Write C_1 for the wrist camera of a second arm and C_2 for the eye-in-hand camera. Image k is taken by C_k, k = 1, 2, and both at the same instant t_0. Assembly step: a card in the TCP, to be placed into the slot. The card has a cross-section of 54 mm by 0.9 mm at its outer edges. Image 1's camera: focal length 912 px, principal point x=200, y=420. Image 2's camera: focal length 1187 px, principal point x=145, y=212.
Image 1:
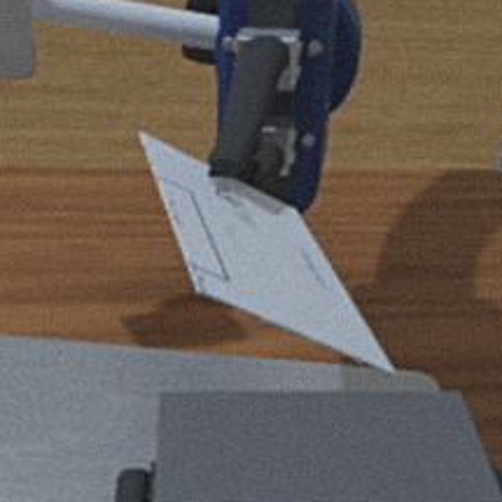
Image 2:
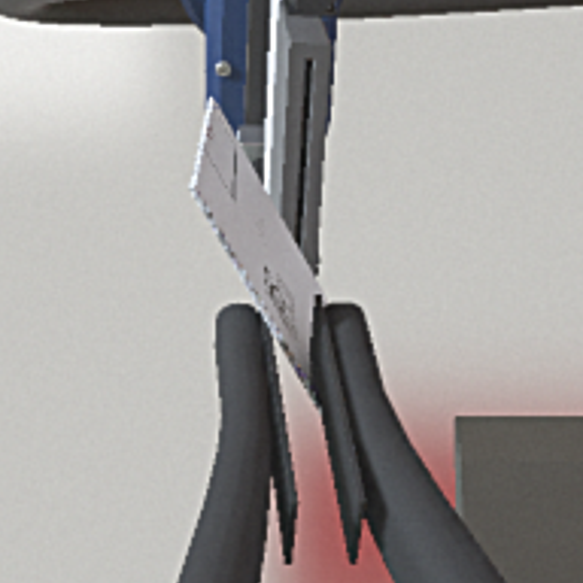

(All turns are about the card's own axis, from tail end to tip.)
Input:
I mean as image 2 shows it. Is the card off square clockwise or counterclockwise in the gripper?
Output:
Counterclockwise

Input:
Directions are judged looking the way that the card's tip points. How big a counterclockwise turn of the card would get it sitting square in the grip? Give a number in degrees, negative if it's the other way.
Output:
-30

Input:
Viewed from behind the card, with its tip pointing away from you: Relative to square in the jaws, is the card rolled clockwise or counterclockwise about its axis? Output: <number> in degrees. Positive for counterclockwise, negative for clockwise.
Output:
+30

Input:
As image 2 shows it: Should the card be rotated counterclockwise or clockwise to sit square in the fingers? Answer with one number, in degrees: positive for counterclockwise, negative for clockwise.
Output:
-30
